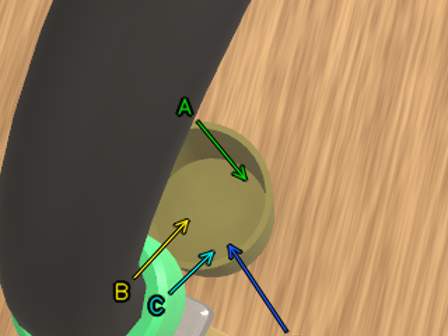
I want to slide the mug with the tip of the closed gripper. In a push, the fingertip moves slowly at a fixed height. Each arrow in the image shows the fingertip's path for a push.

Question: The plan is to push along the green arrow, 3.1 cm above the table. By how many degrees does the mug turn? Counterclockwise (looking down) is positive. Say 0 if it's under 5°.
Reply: -37
